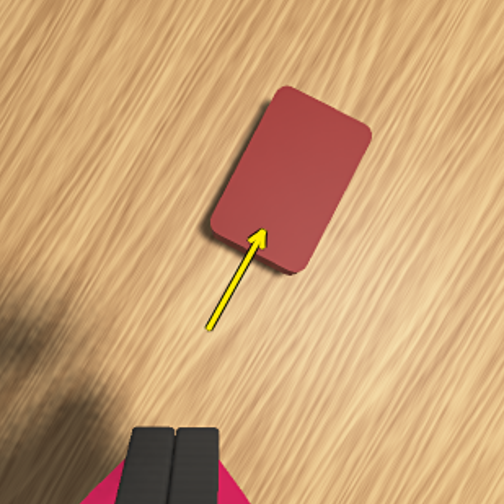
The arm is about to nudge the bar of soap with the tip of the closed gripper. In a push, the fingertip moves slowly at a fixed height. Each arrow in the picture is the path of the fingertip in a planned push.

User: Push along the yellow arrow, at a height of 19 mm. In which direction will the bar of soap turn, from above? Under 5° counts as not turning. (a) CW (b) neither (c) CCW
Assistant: b
